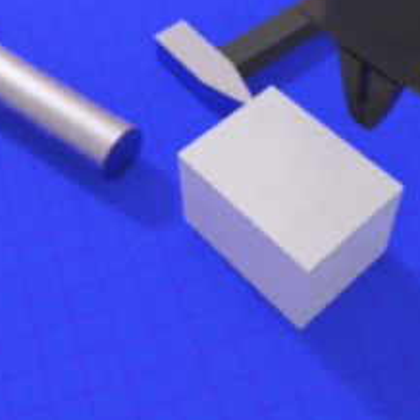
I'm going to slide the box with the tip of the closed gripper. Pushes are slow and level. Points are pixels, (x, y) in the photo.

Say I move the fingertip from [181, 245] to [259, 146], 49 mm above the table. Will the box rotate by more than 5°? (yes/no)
yes

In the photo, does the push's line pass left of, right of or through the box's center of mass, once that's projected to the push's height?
Left of it

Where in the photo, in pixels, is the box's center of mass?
[285, 204]

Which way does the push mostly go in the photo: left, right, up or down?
up
